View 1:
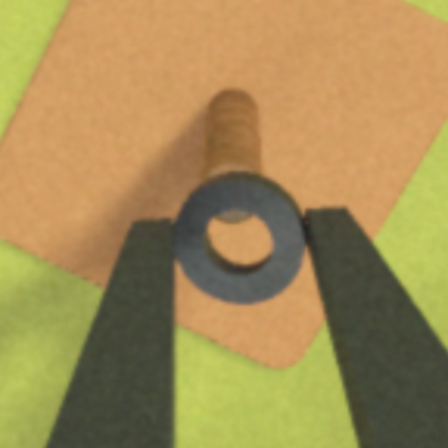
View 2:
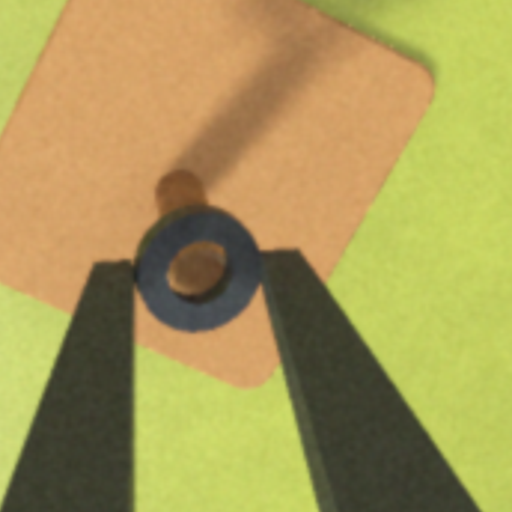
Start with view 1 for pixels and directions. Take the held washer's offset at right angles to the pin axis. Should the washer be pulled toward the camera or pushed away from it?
pulled
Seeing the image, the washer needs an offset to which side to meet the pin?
The left
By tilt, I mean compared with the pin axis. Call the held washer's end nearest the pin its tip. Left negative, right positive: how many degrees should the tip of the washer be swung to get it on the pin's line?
-10°
